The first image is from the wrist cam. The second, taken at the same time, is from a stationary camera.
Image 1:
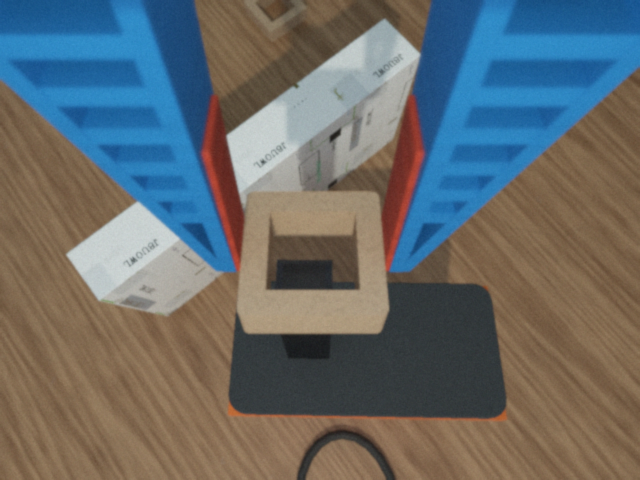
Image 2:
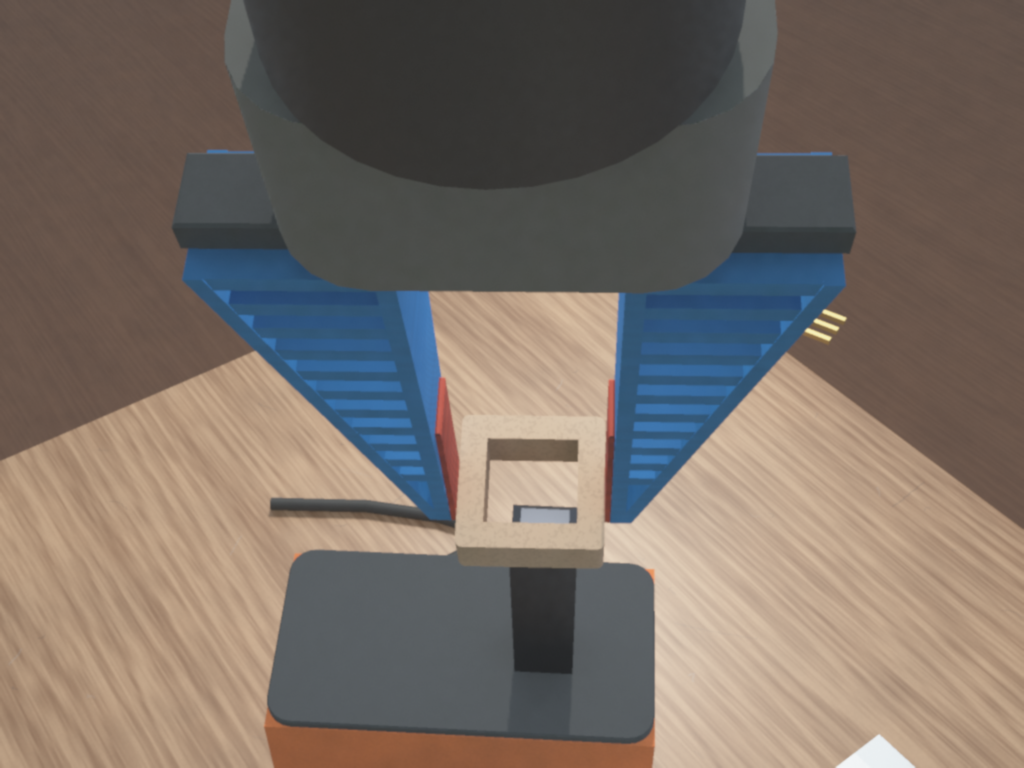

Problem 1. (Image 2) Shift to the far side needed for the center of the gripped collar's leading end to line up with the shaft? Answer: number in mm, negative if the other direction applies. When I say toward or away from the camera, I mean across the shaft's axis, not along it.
-0.9
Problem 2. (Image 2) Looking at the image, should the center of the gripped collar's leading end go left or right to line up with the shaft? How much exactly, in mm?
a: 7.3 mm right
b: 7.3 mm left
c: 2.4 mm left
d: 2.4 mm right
d
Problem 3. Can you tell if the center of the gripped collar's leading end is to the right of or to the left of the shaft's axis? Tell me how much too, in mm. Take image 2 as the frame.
left, 2.4 mm
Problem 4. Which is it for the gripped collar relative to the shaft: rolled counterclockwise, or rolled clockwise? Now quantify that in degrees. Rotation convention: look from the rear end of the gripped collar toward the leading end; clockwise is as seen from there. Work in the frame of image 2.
counterclockwise, 1°
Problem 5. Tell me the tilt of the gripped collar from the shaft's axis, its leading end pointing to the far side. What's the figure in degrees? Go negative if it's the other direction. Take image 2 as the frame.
6
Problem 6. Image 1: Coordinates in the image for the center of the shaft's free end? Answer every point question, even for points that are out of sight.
(303, 283)
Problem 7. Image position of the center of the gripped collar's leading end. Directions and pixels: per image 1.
(312, 271)
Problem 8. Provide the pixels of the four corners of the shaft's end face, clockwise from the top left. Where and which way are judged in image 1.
(283, 263), (325, 264), (324, 304), (281, 304)
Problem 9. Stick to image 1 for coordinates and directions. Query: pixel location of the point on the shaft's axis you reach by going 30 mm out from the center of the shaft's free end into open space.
(298, 232)
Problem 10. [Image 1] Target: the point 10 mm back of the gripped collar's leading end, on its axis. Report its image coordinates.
(312, 250)
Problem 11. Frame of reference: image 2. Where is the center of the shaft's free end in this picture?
(544, 530)
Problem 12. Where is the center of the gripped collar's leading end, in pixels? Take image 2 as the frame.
(532, 501)
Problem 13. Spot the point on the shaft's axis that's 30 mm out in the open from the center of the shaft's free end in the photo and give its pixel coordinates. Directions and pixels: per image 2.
(544, 456)
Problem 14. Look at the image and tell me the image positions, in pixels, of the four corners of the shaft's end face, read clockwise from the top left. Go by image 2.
(521, 508), (569, 510), (567, 552), (518, 550)
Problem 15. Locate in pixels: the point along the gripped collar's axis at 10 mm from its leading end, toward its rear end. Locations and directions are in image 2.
(531, 481)
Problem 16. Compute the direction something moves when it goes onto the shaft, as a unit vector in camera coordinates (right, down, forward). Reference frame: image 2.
[0.02, 0.59, 0.81]
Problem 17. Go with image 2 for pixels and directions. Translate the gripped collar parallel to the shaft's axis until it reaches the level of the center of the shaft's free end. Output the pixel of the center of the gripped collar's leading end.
(533, 526)
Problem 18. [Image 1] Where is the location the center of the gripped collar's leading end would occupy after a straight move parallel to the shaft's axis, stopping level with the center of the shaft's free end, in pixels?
(313, 286)
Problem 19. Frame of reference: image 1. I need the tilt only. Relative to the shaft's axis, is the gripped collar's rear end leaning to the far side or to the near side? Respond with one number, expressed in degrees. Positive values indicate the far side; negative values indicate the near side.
6
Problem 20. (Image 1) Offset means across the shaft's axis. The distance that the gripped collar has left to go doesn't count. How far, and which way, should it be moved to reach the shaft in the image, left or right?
2.4 mm left
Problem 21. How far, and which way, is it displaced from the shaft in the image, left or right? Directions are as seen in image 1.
2.4 mm right
